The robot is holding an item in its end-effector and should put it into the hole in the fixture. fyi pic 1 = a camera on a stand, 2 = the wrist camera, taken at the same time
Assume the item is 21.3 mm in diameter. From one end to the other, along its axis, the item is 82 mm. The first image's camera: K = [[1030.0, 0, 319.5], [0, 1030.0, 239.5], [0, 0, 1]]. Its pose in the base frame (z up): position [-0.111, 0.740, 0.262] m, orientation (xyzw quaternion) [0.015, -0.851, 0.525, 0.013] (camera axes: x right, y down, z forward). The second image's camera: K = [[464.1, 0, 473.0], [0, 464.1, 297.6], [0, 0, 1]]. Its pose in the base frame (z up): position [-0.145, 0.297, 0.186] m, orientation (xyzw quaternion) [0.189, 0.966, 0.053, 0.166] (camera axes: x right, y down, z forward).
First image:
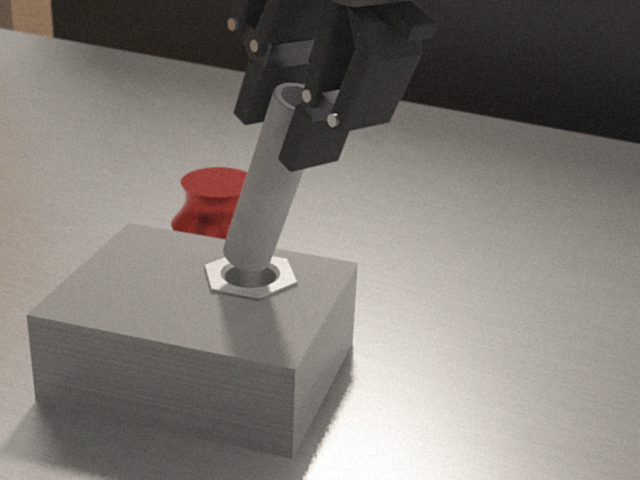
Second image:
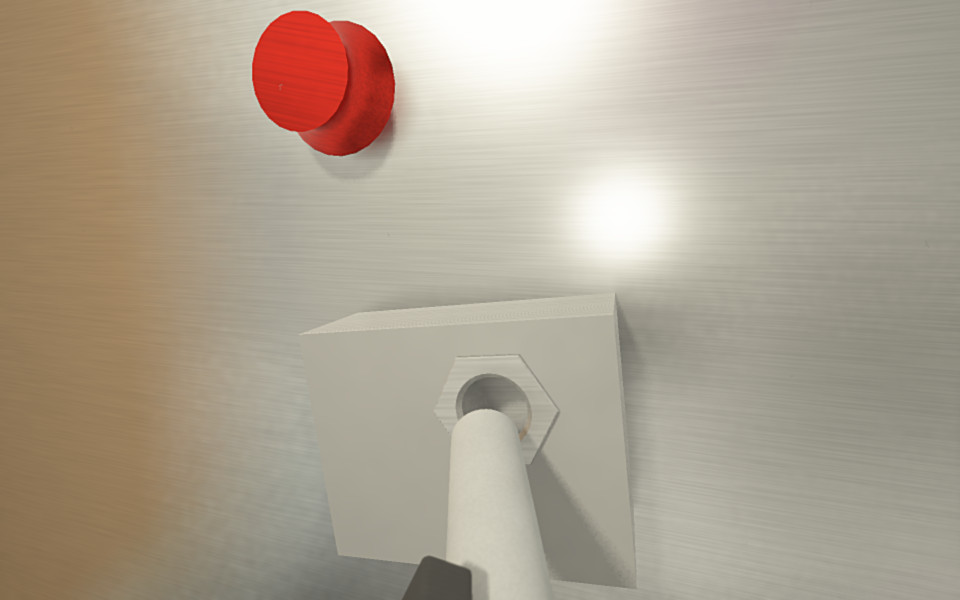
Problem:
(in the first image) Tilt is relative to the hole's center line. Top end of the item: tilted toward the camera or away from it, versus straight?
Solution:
Toward
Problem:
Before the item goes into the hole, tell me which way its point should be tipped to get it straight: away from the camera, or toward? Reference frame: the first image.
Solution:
Toward
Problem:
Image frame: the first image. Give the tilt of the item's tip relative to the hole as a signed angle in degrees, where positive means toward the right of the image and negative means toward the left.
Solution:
-14°
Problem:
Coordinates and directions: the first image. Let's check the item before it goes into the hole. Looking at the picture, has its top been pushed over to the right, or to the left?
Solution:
Right
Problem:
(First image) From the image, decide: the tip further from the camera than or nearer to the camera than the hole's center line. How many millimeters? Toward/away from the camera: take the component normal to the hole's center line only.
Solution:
4.3 mm nearer
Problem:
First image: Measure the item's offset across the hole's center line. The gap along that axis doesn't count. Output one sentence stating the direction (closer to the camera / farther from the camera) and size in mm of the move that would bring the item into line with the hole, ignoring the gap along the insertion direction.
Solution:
Move it 4.3 mm farther from the camera.
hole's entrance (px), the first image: (250, 273)
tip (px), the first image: (247, 254)
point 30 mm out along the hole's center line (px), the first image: (251, 211)
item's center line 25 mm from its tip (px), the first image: (262, 210)
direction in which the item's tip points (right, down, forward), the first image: [-0.29, 0.74, 0.61]
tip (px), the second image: (485, 439)
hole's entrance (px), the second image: (492, 411)
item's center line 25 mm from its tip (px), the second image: (489, 492)
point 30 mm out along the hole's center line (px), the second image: (464, 454)
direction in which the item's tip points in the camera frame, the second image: [-0.02, -0.26, 0.97]
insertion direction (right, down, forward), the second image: [0.30, -0.17, 0.94]
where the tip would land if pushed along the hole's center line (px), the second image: (494, 424)
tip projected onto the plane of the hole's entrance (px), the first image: (246, 277)
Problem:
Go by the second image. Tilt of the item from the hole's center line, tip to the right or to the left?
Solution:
left
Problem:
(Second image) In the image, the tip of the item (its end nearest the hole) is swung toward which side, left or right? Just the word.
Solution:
left
